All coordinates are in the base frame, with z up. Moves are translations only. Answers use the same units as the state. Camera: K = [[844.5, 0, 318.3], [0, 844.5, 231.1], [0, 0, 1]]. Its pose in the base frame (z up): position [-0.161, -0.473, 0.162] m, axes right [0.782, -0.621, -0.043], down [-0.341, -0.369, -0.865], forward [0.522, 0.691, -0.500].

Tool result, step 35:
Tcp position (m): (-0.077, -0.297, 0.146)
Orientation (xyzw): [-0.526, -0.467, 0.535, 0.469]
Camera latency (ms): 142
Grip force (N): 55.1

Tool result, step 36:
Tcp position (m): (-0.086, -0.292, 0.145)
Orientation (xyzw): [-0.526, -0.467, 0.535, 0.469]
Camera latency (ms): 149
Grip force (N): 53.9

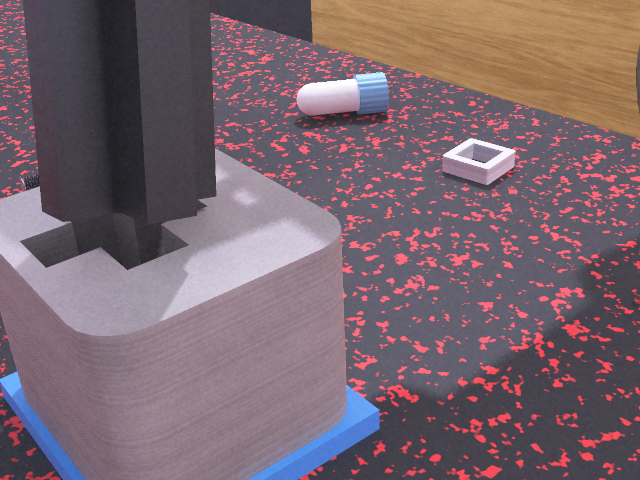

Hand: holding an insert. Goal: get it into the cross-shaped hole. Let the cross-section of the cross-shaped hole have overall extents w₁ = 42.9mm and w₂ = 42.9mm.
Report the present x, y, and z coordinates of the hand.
(-0.086, -0.292, 0.145)
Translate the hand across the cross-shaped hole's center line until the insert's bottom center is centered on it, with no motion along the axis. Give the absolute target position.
(-0.088, -0.285, 0.145)
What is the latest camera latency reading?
149 ms
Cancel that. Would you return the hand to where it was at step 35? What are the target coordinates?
(-0.077, -0.297, 0.146)
